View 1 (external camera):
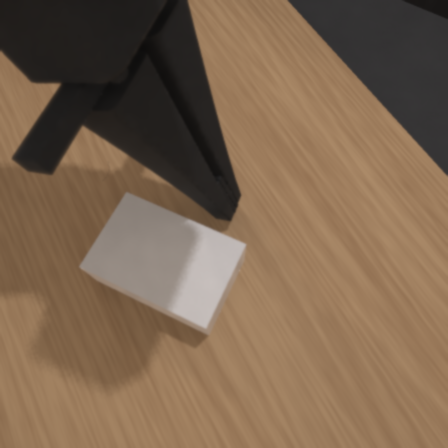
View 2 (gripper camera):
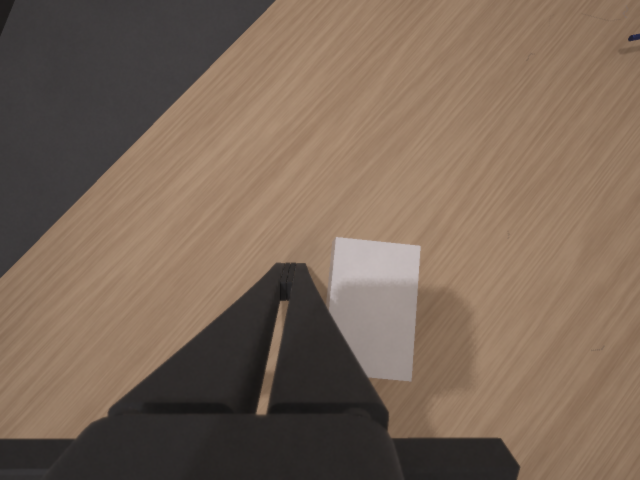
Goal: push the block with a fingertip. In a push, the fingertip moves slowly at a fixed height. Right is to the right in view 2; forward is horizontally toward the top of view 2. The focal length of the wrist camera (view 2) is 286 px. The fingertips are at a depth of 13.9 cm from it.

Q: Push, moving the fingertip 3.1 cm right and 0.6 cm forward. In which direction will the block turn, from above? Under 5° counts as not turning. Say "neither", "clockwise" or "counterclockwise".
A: clockwise
